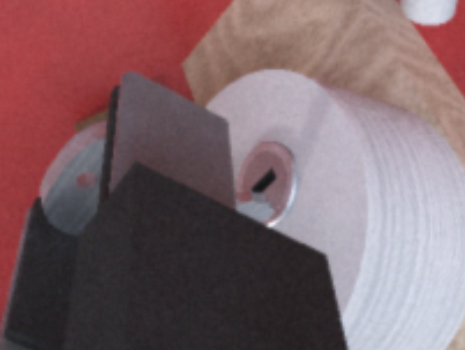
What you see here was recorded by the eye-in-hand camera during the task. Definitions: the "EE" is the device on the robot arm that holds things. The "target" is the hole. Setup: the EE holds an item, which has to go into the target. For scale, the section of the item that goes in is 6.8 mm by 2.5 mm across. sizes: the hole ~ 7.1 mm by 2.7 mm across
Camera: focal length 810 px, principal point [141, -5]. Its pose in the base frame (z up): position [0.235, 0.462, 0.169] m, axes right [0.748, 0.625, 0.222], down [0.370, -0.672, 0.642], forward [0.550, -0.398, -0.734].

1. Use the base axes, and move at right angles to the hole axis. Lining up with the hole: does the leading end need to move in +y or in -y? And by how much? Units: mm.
0 mm
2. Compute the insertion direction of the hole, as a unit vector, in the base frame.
[0.99, 0.12, 0.00]
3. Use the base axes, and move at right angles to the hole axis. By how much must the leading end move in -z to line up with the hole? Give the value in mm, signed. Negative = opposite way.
7
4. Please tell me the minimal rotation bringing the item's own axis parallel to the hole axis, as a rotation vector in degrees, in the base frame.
[0, 0, 0]
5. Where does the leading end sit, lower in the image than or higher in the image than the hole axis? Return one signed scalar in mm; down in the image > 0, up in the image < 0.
5
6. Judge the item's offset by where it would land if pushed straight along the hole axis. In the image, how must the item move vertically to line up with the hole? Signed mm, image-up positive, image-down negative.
+5 mm
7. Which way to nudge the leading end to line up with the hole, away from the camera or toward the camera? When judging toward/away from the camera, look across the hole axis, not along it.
away
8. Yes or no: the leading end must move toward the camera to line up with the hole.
no
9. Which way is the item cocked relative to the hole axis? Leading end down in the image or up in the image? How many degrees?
0°
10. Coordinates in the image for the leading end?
[268, 211]
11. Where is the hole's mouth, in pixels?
[263, 183]
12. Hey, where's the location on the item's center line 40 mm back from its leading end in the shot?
[89, 174]
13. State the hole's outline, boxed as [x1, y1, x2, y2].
[251, 166, 277, 199]
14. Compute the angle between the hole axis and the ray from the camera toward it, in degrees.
49°
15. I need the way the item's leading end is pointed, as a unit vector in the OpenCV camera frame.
[0.82, 0.28, 0.50]
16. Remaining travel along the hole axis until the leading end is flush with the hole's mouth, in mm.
2 mm
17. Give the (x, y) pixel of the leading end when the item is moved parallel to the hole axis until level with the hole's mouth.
[275, 212]
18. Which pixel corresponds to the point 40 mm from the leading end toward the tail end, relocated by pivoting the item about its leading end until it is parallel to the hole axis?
[89, 174]
